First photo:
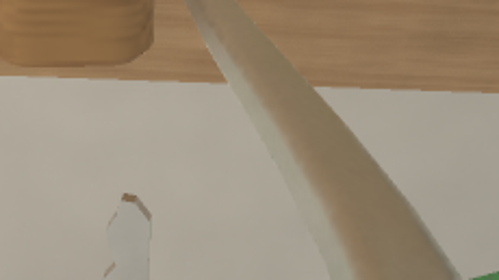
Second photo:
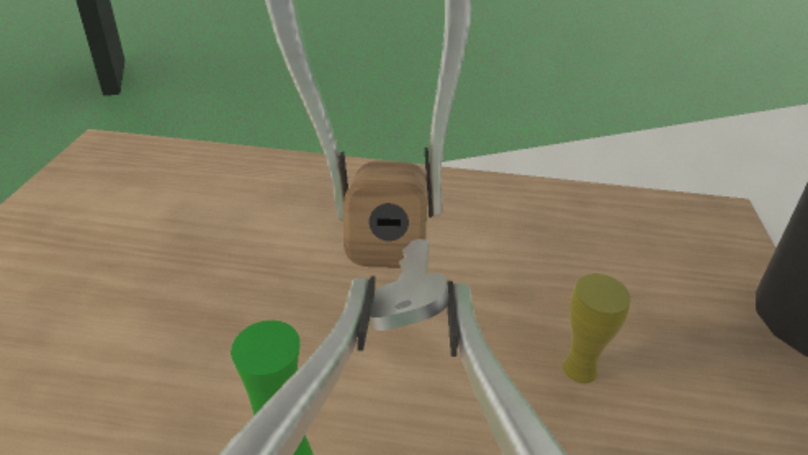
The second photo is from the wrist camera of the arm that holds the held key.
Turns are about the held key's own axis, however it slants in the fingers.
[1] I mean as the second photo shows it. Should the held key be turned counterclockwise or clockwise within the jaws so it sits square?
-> Clockwise
